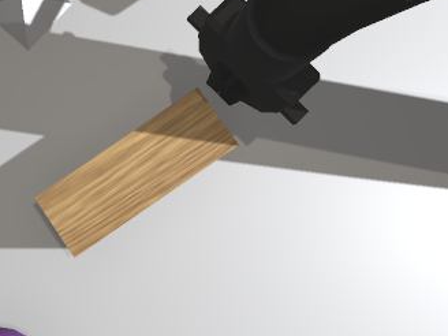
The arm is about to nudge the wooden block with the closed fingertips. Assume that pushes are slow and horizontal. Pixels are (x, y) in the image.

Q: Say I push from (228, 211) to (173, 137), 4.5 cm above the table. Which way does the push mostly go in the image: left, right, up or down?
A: up

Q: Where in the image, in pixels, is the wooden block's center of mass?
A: (134, 174)

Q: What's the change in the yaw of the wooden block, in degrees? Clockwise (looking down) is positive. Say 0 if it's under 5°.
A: -34
